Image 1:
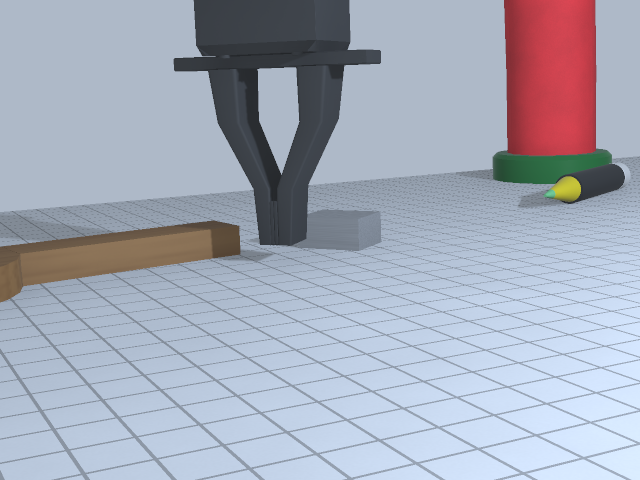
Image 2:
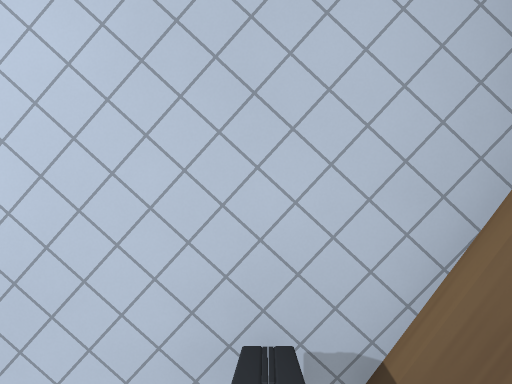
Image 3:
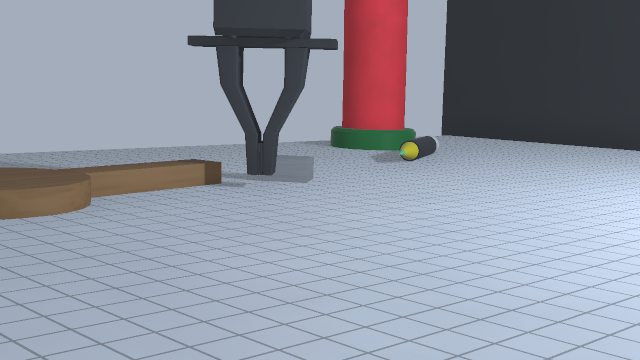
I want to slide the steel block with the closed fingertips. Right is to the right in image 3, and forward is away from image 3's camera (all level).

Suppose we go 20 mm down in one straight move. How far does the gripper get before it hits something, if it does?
About 10 mm
